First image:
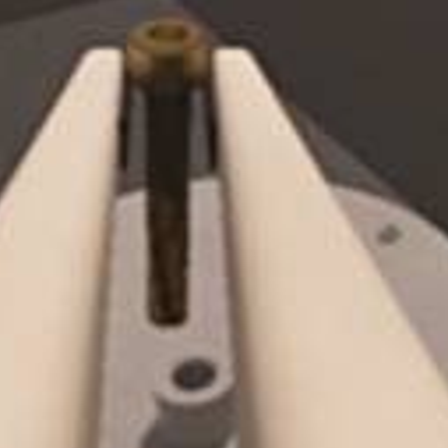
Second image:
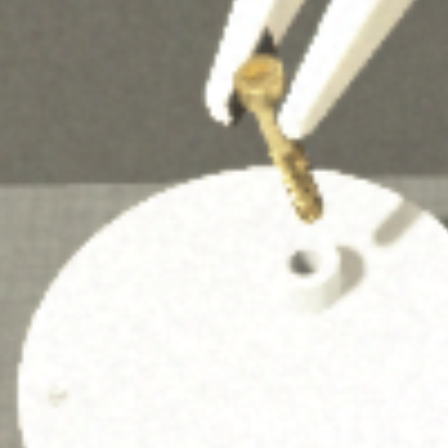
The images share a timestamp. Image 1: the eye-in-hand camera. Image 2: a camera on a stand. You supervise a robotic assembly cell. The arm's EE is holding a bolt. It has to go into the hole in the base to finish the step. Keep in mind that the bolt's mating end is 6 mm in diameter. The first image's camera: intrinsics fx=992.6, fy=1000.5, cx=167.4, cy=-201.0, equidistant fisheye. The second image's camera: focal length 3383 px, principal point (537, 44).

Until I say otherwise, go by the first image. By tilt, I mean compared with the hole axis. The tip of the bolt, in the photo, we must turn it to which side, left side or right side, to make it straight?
right
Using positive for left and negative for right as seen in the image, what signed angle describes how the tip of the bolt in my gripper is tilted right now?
8°
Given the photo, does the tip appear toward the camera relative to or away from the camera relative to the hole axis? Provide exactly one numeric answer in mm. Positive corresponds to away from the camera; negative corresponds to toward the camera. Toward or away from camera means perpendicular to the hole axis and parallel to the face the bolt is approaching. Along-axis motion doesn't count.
-2.4
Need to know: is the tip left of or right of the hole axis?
Left
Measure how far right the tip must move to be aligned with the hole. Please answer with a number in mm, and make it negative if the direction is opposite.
+2.0
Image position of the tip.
(167, 316)
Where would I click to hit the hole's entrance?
(192, 373)
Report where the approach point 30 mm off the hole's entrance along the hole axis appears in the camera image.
(165, 215)
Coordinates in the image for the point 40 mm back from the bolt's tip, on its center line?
(167, 61)
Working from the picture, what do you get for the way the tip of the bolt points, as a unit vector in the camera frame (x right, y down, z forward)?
[0.00, 0.98, 0.20]
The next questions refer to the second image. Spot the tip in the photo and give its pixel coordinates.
(311, 211)
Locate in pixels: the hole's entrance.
(305, 260)
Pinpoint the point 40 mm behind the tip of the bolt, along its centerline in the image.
(261, 84)
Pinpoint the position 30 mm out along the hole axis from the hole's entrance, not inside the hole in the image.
(288, 173)
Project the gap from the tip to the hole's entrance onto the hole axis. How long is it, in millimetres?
14.3 mm
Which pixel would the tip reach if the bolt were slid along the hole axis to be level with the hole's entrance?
(319, 252)
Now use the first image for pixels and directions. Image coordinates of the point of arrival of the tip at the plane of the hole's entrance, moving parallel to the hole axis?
(181, 386)
